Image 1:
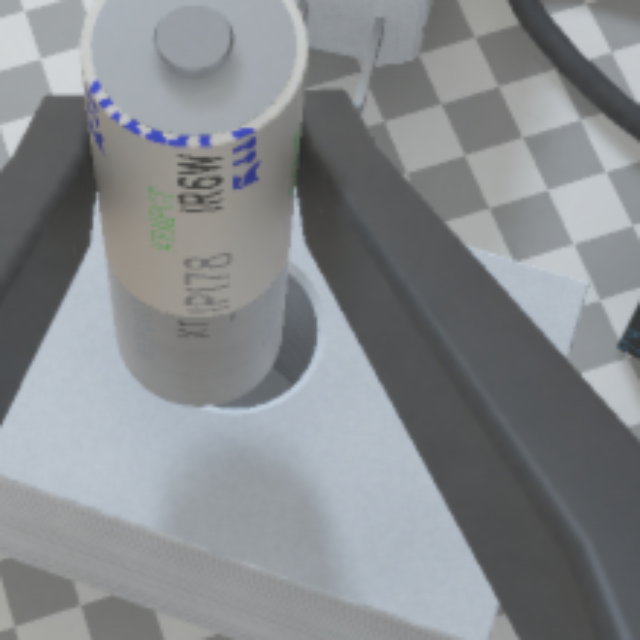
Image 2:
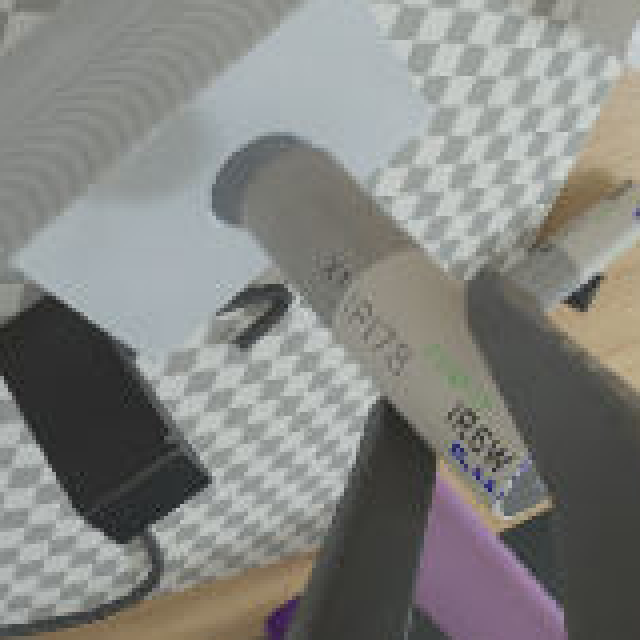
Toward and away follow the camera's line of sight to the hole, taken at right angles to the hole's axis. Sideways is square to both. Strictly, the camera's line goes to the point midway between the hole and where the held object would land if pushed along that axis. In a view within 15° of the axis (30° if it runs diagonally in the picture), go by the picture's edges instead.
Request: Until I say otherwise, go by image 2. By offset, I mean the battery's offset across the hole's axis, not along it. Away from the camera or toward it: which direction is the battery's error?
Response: Toward the camera.
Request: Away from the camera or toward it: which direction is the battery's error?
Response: Toward the camera.
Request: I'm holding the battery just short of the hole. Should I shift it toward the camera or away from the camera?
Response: I should shift it away from the camera.
